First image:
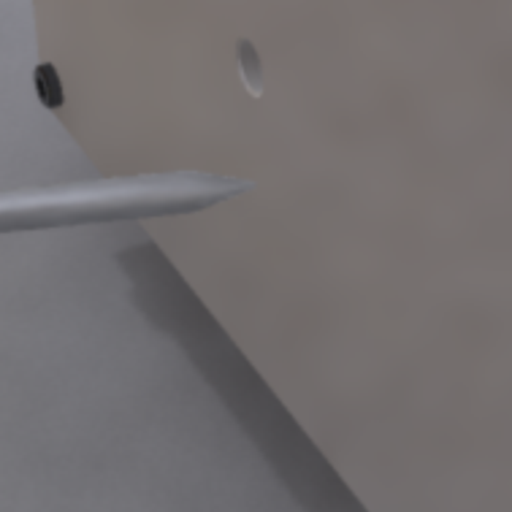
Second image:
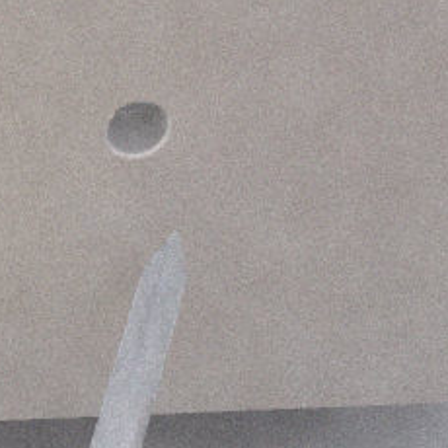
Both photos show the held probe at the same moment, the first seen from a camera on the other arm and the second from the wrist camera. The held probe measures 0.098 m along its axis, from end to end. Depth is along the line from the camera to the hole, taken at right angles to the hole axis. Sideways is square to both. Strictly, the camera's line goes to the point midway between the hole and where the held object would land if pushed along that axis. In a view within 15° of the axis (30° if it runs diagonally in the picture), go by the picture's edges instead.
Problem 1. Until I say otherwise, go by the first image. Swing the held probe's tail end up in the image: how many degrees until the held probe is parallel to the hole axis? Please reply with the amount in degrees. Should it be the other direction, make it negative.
-10
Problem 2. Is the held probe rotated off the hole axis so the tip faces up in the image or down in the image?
down
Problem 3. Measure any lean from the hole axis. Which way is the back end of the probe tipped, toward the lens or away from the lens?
Away from the lens
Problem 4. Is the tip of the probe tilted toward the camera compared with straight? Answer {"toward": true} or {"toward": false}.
{"toward": true}
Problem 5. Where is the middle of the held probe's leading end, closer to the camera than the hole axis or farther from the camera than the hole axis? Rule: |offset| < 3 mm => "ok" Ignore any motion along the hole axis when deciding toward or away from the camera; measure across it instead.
ok
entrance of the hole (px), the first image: (249, 66)
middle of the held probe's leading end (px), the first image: (255, 184)
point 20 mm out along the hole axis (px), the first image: (50, 120)
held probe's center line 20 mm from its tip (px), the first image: (44, 206)
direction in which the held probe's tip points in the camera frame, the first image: [0.98, -0.11, 0.14]
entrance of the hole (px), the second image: (137, 130)
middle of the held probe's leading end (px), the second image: (176, 233)
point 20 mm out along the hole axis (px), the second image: (170, 285)
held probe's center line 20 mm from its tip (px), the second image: (133, 385)
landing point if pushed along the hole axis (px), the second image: (173, 220)
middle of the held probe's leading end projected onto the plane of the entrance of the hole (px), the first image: (273, 179)
